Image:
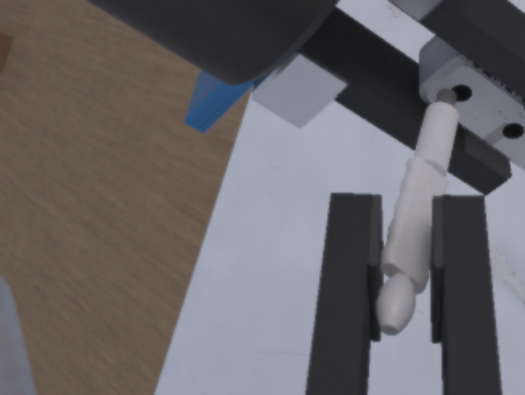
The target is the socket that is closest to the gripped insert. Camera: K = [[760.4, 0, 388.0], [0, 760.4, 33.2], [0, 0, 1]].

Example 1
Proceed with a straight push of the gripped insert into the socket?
Not yet. Swing the gripped insert's rear end 11.0° right, pivoting on its tip. Shift the gripped insert 3.2 mm right. Then guide it straight in.
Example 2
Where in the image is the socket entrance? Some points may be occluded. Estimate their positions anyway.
[460, 93]
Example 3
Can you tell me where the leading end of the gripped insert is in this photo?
[446, 95]
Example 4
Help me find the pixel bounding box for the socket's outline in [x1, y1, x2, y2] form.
[449, 84, 472, 101]
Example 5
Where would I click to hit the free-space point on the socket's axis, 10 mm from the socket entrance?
[463, 122]
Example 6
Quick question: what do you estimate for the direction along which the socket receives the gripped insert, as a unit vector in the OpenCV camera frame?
[0.03, -0.58, 0.81]
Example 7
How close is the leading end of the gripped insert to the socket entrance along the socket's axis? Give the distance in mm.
0.6 mm
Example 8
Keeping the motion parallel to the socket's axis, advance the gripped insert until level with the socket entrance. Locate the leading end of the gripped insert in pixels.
[446, 94]
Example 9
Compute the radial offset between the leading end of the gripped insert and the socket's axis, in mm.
3.2 mm
